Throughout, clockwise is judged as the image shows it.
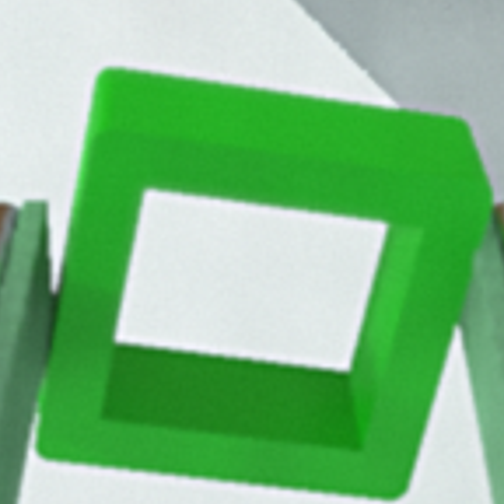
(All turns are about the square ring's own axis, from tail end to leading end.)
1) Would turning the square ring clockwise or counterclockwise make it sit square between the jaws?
Counterclockwise
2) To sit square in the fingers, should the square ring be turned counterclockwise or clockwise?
Counterclockwise
